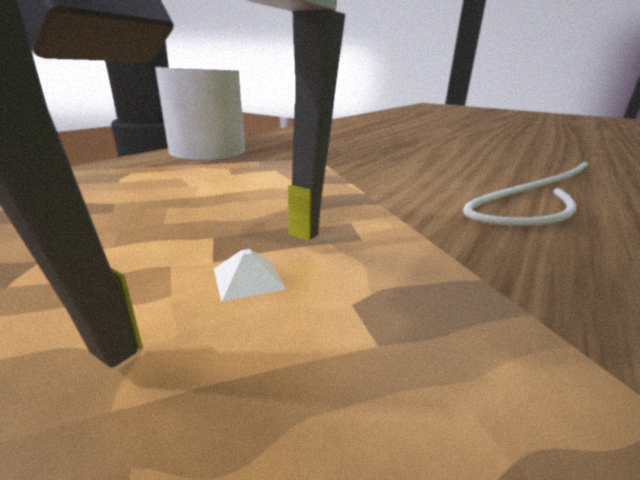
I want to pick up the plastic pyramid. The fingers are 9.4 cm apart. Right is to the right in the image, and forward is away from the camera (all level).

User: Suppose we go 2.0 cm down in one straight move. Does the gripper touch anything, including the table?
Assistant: Yes
